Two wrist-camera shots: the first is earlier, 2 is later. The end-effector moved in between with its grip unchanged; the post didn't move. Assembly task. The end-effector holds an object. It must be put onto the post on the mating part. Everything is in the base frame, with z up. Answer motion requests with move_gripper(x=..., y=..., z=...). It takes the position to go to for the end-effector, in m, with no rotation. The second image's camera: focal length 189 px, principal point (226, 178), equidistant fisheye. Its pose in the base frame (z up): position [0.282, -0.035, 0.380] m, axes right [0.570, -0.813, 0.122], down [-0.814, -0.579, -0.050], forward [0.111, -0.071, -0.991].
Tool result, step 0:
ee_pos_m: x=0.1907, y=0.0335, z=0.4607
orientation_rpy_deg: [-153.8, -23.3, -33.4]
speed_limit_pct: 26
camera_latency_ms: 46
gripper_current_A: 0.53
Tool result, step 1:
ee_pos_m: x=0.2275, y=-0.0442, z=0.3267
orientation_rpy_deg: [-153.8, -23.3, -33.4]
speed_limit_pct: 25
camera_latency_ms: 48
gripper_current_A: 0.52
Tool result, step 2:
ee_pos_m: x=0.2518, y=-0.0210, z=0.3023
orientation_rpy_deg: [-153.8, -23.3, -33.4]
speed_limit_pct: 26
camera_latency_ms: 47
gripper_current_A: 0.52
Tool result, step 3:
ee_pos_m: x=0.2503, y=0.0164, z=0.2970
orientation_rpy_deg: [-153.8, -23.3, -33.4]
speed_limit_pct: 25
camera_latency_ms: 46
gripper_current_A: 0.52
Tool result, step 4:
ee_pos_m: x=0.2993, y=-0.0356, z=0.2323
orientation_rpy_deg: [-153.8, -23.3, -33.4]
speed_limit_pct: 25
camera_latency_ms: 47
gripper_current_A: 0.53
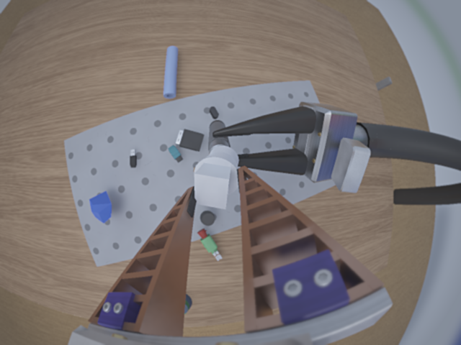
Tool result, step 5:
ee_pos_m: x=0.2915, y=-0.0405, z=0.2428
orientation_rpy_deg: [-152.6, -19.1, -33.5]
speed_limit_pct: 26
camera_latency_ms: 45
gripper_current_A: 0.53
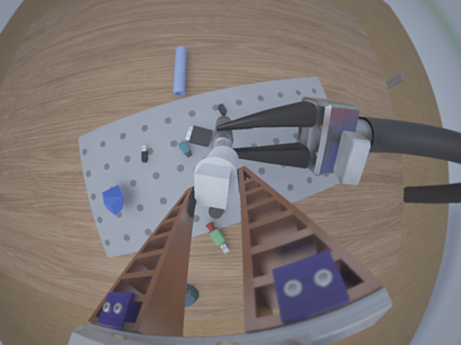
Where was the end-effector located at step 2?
x=0.2518, y=-0.0210, z=0.3023
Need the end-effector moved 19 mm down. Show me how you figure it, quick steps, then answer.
Now at x=0.2915, y=-0.0405, z=0.2428
Move by x=0.0000, y=0.0000, z=-0.0190
x: 0.2915 + 0.0000 = 0.2915
y: -0.0405 + 0.0000 = -0.0405
z: 0.2428 - 0.0190 = 0.2238
Final answer: move_gripper(x=0.2915, y=-0.0405, z=0.2238)
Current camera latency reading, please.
45 ms
